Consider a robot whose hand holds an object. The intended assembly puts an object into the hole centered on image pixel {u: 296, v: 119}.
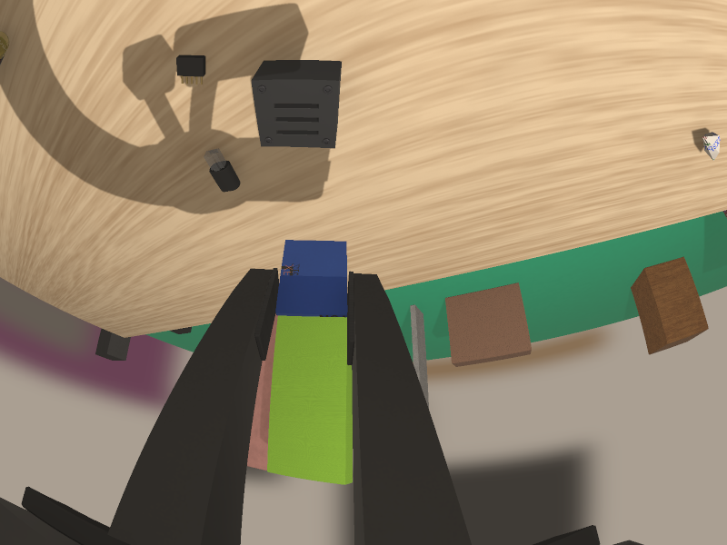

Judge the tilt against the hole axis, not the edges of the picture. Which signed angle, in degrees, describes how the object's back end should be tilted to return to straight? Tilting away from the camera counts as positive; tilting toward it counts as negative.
+7°

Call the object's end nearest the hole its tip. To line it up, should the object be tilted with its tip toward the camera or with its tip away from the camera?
Tilt it 7° with its tip toward the camera.

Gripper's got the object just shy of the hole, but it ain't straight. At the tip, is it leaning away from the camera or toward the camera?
Away

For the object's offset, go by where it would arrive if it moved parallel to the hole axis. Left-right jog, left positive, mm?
19.1 mm
